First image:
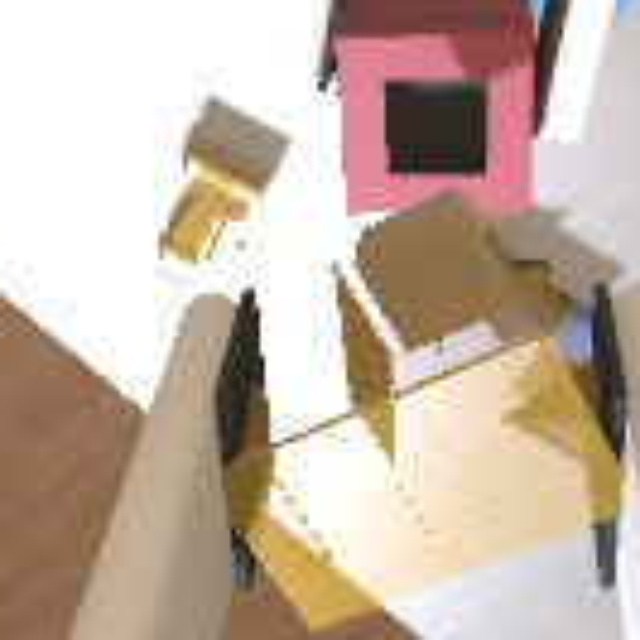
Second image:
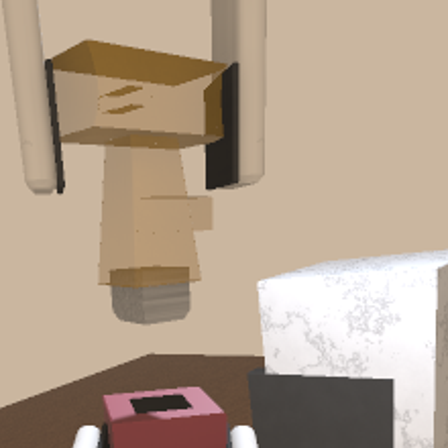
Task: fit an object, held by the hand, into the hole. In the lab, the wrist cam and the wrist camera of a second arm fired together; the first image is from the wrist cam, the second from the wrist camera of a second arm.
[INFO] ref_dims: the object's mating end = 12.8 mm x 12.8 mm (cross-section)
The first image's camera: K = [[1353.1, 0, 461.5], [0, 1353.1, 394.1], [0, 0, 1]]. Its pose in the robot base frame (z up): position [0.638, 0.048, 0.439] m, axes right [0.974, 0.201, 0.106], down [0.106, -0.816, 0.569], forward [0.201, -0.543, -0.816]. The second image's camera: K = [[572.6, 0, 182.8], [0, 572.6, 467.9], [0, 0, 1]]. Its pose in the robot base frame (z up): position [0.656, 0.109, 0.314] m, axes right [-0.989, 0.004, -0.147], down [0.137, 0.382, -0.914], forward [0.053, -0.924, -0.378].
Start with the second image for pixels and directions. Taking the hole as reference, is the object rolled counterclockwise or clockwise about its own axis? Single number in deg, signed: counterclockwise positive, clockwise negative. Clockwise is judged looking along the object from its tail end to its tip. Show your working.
Across its tip, its midline runs from [132, 322] to [170, 317]
Matched to the hole, that would run from [128, 321] to [174, 318]
So it's rolled about 26° counterclockwise
Answer: +26

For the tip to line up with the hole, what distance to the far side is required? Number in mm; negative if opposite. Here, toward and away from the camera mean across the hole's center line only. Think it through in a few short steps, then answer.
The second image: tip at [151, 319], hole at [160, 403]
The first image: tip at [432, 243], hole at [436, 128]
Let g be the gap along the axis, d the offset away from the second image's camera, and s the offset to the right in the second image
s ≈ -0.7 mm
In the second image it looks 19.2 mm out along the axis: 0.96 g + 0.27 d = 19.2
In the first image it looks 13.5 mm out along the axis: 0.39 g + 0.92 d - 0.1 s = 13.5
Solving: g = 18.0 mm, d = 6.9 mm
Answer: -6.9

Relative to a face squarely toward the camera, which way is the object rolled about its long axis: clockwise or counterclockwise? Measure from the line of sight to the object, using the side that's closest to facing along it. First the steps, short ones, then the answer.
Across its tip, its midline runs from [132, 322] to [170, 317]
Square to the camera, that would run from [128, 320] to [174, 318]
So it's rolled about 35° counterclockwise
Answer: counterclockwise

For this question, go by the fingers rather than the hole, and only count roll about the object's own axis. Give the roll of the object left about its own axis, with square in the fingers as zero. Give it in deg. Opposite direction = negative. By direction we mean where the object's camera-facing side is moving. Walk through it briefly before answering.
Across its tip, its midline runs from [132, 322] to [170, 317]
Square in the fingers, that would run from [128, 321] to [174, 318]
So it's rolled about 26° right
Answer: -26

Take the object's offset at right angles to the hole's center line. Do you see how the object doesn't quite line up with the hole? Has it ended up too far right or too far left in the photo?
It's ended up too far left.

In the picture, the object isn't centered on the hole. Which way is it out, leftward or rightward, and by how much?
Leftward, 0.7 mm

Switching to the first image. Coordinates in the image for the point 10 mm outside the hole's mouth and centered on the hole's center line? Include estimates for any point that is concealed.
[435, 160]

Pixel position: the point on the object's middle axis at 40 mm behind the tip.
[424, 435]

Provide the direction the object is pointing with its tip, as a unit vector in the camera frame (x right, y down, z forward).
[0.00, -0.55, 0.83]

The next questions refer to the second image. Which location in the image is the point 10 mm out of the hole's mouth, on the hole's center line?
[157, 360]

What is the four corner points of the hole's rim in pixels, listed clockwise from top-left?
[128, 398], [181, 393], [194, 408], [135, 414]

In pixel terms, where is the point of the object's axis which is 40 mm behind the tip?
[140, 119]

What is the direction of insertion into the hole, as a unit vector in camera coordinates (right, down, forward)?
[0.04, 0.92, 0.38]

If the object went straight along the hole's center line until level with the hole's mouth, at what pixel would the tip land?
[156, 395]

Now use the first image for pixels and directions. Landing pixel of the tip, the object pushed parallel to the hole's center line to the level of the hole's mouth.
[434, 180]

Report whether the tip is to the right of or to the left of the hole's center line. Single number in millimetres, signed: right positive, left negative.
0.0

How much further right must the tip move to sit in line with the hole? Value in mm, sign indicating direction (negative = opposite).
0.0
